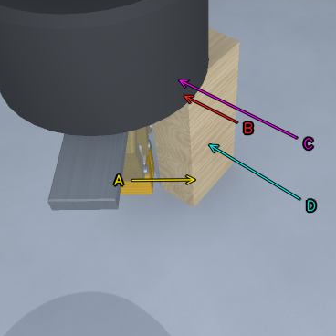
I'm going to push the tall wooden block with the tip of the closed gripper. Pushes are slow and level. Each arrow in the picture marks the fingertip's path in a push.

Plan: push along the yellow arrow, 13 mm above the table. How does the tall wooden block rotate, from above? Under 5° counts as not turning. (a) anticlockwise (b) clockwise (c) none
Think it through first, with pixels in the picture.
The push goes from [132, 180] to [194, 179].
In the picture, it goes mostly right.
The center of mass is at [196, 123]. Projected to the push's height, it's at [197, 160].
The push's line passes below the center of mass.
Pushing right, below the center of mass, turns it counterclockwise.
Answer: a
